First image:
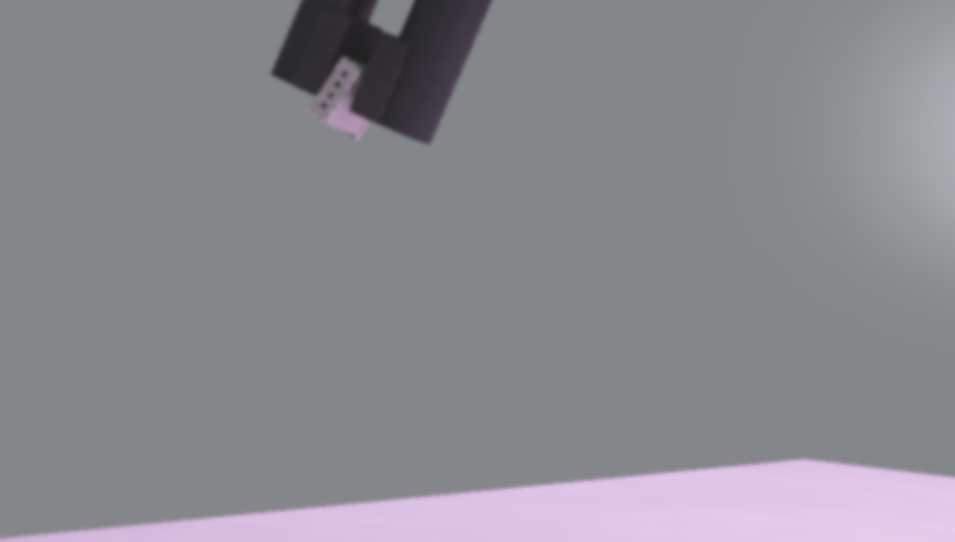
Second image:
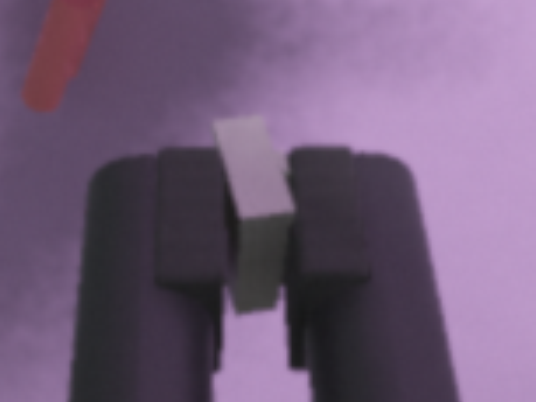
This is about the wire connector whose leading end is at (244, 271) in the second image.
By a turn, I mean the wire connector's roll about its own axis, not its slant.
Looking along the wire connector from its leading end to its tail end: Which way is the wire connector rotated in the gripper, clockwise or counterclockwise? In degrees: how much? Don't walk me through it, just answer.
clockwise, 10°

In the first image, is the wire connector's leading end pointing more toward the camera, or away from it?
toward

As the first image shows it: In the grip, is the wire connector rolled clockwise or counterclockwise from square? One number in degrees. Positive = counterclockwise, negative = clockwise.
-10

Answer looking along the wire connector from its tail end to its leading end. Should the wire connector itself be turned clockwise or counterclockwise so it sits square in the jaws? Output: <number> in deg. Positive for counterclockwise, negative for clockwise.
-10
